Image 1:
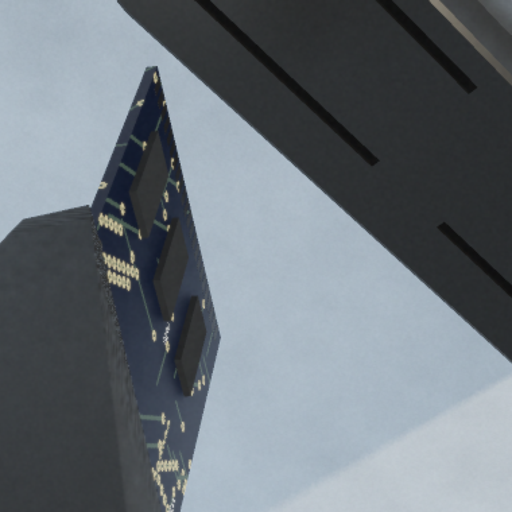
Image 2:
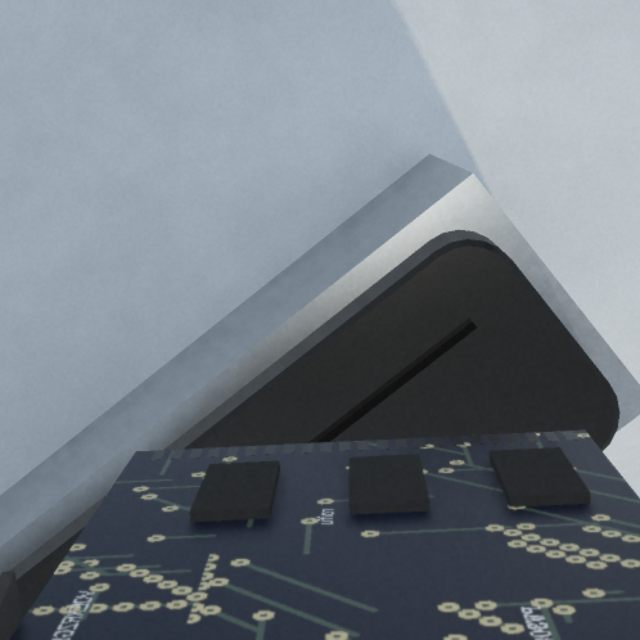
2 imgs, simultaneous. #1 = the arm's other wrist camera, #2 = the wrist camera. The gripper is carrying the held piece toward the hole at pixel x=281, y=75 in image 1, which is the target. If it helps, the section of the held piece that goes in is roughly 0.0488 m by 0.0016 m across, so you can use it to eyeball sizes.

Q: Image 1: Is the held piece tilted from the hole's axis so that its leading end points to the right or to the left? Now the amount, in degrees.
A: 1° right

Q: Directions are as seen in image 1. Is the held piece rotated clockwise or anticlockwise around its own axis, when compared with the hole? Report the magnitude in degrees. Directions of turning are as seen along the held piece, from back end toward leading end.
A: 36° clockwise

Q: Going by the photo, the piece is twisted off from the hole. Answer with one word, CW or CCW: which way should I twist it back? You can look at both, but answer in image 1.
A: CCW

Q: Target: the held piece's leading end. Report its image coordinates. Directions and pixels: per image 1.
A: (186, 212)

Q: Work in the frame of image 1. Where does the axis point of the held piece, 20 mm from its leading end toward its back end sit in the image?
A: (162, 295)

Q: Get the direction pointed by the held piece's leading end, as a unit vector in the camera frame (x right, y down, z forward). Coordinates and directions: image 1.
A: [0.22, -0.68, 0.70]

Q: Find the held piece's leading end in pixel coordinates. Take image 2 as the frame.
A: (359, 447)

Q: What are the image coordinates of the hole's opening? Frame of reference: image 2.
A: (342, 424)

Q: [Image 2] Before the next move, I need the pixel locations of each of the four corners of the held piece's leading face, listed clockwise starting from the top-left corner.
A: (140, 450), (579, 429), (580, 444), (141, 464)

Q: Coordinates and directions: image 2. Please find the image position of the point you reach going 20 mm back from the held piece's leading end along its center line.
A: (362, 506)

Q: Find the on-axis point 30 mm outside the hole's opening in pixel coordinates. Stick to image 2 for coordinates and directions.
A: (339, 488)

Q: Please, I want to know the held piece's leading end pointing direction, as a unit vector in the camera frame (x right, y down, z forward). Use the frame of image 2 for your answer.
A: [0.02, -0.10, 0.99]

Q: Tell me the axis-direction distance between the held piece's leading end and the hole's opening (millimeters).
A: 45

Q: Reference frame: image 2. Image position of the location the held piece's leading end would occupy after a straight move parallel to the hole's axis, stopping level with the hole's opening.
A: (359, 362)

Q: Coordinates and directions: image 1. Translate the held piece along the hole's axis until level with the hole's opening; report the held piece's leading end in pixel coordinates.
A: (226, 66)
